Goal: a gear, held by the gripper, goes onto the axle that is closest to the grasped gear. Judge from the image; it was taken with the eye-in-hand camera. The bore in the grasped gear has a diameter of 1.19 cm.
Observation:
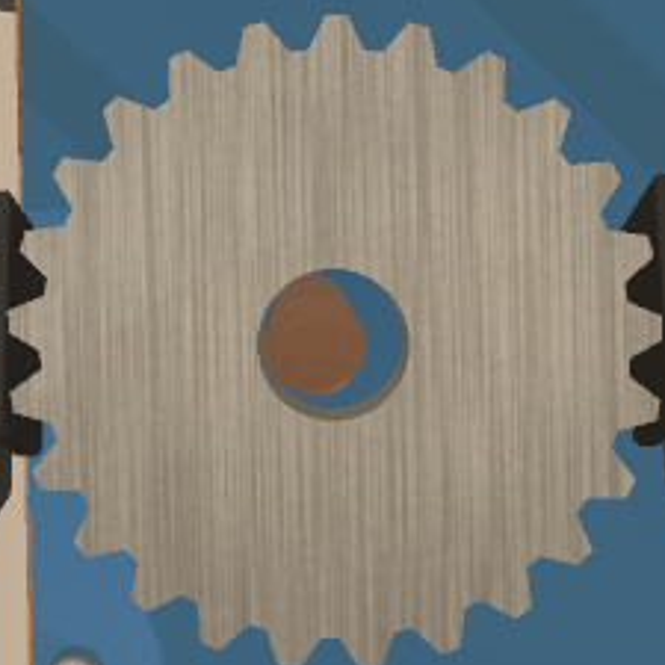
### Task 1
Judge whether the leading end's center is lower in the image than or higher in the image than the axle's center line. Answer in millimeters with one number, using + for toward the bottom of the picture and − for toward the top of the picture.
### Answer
-1.6
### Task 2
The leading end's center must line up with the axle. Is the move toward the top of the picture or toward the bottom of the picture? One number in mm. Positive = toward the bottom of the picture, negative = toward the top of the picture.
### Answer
1.6
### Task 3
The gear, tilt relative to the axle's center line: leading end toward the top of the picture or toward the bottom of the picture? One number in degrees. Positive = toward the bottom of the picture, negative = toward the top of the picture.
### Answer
2
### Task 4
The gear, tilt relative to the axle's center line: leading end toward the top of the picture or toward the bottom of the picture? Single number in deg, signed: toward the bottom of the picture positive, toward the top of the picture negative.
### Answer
2
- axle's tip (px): x=315, y=347
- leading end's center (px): x=333, y=338
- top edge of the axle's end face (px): x=315, y=319
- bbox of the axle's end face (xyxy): [287, 319, 343, 376]
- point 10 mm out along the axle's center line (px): x=316, y=359
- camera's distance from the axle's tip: 12.7 cm
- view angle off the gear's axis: 3 degrees
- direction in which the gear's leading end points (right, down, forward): [0.03, -0.03, 1.00]
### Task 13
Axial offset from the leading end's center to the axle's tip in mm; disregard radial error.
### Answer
Unclear from nearly end-on: probably 4 to 18 mm. A side view would settle it.
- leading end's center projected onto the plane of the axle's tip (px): x=330, y=330
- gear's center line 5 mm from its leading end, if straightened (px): x=334, y=343
